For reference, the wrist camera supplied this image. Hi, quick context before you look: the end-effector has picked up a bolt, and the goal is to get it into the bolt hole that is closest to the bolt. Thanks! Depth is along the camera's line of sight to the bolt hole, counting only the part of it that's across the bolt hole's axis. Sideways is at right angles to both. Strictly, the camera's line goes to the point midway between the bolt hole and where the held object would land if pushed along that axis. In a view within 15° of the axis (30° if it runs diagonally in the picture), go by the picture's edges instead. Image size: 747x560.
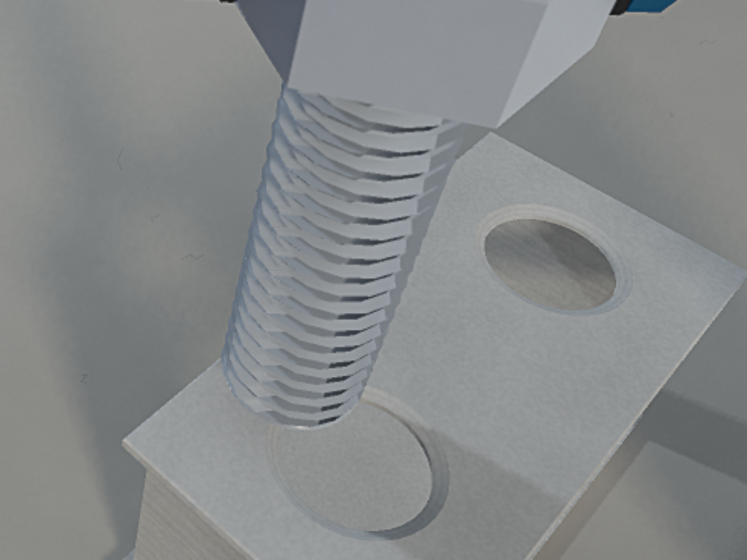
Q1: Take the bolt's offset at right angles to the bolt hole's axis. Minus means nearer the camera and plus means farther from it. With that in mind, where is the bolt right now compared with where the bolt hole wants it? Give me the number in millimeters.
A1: +3 mm

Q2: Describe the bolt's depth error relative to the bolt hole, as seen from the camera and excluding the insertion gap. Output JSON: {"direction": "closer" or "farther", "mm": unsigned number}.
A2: {"direction": "farther", "mm": 3}

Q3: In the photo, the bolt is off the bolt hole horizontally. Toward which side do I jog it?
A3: The right side

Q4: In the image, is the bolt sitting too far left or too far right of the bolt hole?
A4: Left
